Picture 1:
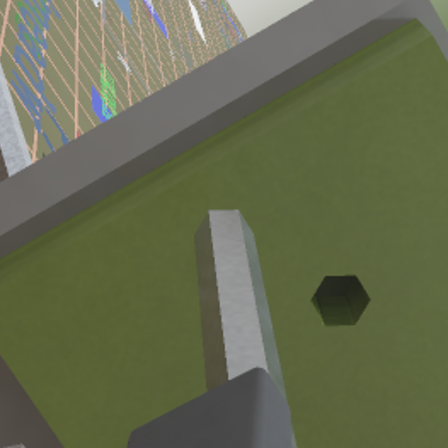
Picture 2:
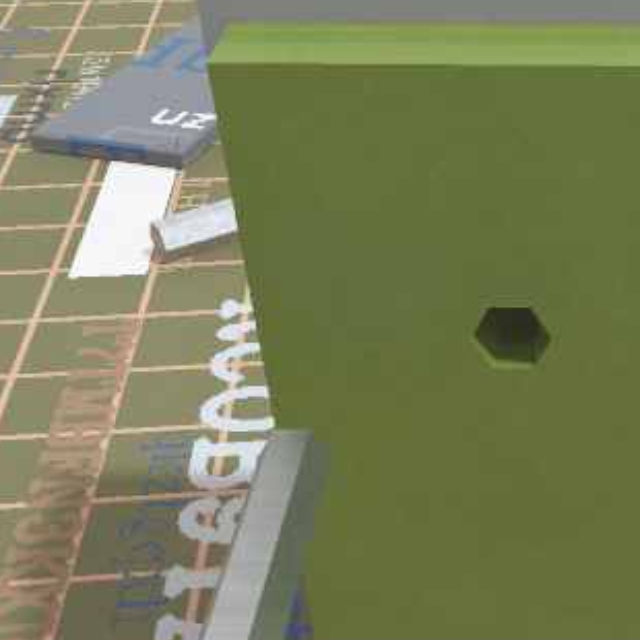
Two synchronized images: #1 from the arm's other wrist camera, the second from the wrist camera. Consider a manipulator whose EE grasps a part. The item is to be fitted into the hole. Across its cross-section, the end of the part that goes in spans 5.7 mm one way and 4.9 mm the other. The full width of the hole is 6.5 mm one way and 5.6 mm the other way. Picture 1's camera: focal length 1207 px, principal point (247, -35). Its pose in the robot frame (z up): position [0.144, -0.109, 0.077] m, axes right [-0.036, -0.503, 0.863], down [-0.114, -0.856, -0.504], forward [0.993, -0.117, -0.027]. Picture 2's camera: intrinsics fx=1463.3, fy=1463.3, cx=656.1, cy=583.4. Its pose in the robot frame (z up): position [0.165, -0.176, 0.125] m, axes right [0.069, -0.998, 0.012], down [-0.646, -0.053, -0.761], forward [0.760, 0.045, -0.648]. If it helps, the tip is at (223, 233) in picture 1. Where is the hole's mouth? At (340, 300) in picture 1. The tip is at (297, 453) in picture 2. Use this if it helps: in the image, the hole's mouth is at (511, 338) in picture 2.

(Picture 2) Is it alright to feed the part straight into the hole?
No. Move the part 14.3 mm right and 9.4 mm towards the camera. Then guide it straight in.
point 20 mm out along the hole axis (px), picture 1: (374, 403)
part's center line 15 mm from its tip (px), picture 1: (233, 305)
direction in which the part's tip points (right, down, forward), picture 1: [-0.08, -0.18, 0.98]
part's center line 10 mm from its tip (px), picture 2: (272, 533)
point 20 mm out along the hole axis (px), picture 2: (492, 489)
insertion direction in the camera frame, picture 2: [-0.01, -0.65, 0.76]
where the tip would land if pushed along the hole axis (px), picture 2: (315, 393)
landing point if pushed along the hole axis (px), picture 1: (218, 200)

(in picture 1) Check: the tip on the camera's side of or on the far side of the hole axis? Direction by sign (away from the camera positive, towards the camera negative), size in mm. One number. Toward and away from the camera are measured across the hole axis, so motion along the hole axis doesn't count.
-14.1

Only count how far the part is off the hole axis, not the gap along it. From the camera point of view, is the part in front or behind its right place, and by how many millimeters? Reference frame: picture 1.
In front, 14.1 mm

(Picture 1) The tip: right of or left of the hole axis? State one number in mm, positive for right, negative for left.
-9.6

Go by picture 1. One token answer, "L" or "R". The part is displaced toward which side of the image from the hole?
L
